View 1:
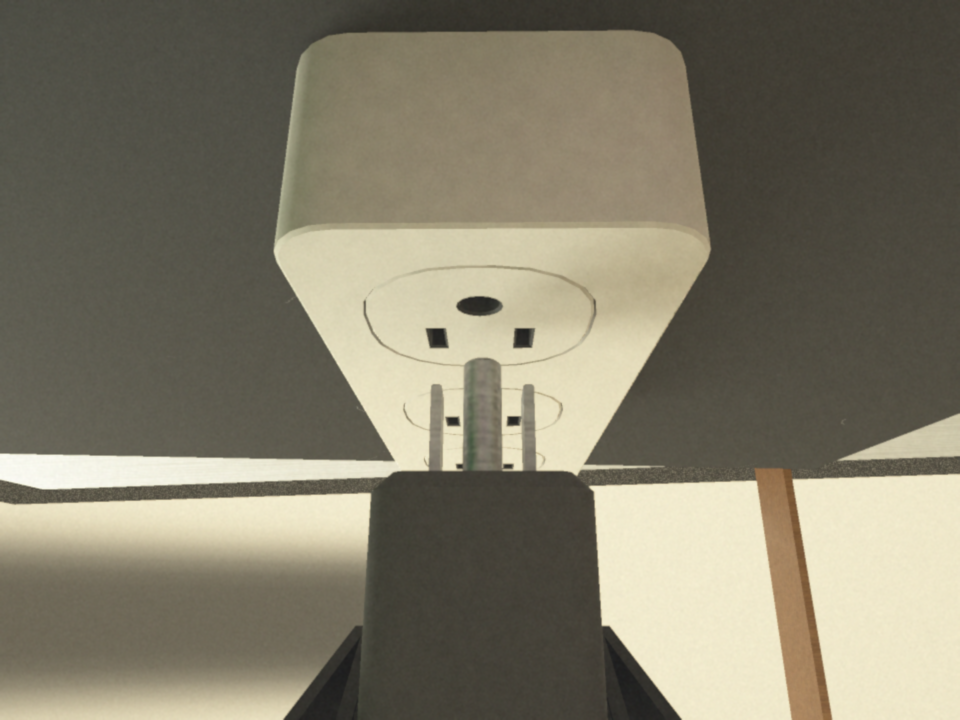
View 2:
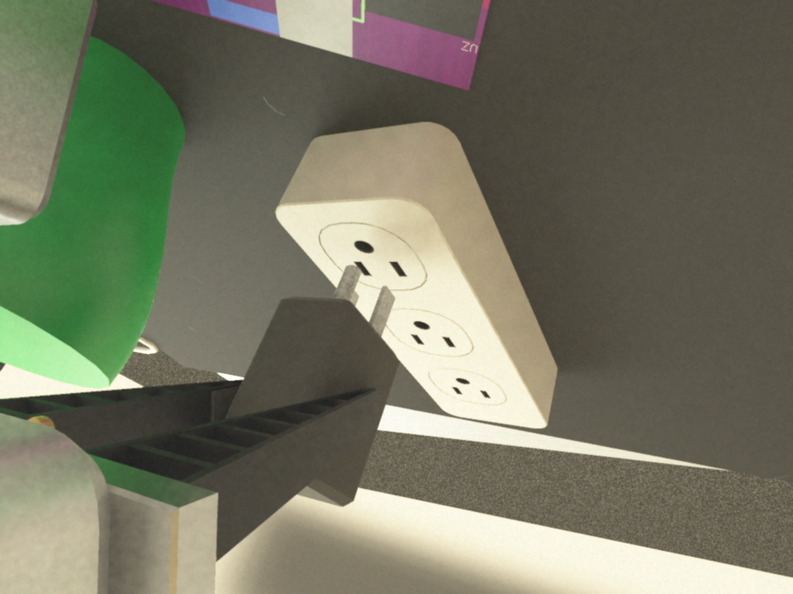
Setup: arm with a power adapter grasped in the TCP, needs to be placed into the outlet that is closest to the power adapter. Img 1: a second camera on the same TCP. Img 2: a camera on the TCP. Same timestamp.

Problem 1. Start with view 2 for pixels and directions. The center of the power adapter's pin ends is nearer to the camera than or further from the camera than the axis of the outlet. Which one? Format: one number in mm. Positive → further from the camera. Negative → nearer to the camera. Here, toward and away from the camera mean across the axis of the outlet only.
-1
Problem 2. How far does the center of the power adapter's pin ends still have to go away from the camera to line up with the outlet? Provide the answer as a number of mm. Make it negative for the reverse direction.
1
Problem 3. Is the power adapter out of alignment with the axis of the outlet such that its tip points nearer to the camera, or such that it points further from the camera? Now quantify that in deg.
0 deg
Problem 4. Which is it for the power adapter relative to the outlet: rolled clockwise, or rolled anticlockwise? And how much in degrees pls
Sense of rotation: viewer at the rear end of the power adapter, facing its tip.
Clockwise, 1 deg
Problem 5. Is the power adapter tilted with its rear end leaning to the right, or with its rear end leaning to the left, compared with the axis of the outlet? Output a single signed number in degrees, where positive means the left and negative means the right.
0
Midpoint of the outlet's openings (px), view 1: (480, 324)
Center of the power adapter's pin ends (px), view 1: (482, 378)
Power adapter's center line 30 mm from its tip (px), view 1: (482, 616)
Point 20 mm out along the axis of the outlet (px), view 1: (479, 465)
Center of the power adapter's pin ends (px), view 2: (363, 280)
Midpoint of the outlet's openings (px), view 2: (372, 259)
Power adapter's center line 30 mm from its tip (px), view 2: (326, 373)
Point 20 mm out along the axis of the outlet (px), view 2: (350, 316)
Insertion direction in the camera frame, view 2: [0.30, -0.84, 0.46]
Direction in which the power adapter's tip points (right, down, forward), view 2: [0.30, -0.84, 0.46]
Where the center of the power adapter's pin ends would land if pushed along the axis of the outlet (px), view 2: (372, 257)
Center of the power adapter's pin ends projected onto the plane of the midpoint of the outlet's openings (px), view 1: (482, 321)
